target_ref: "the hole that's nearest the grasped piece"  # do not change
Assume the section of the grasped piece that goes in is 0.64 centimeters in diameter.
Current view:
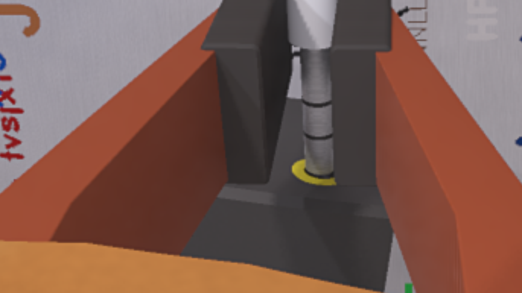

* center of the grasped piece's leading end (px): (321, 169)
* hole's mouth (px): (320, 171)
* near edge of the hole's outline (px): (320, 179)
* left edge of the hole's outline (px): (303, 169)
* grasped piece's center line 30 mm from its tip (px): (315, 37)
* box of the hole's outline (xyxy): [303, 163, 338, 179]
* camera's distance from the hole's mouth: 17.5 cm
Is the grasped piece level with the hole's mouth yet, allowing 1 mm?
yes
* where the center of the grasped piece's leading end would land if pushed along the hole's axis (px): (320, 171)
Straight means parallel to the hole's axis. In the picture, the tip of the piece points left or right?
right
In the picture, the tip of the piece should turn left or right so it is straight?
left
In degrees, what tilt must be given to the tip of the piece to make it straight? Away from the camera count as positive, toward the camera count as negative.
-8°
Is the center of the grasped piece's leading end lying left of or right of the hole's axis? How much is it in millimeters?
0.0 mm
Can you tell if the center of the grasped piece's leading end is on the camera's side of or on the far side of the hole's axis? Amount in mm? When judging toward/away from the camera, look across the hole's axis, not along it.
camera's side, 0.2 mm
